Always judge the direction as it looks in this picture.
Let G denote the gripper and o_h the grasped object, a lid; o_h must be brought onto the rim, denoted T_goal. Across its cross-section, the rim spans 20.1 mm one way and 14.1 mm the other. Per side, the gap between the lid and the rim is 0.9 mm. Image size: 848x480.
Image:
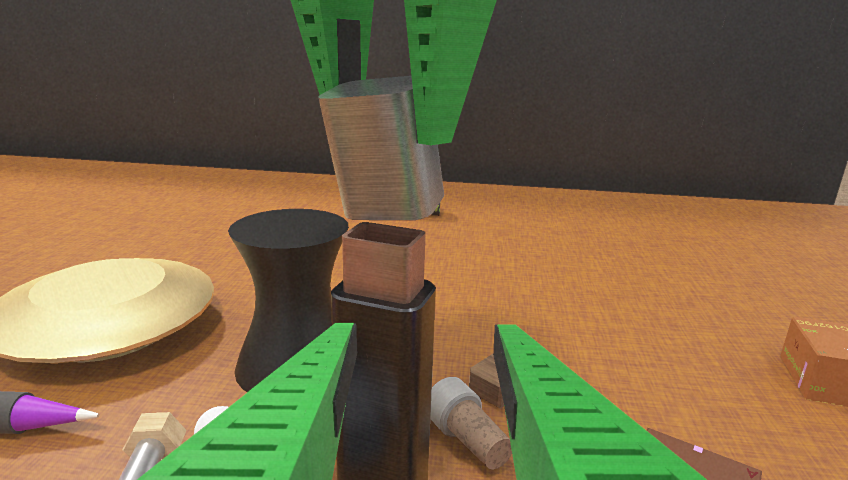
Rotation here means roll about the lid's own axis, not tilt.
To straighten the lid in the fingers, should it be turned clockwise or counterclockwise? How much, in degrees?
Clockwise, 24 degrees
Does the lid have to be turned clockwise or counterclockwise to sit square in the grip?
Clockwise
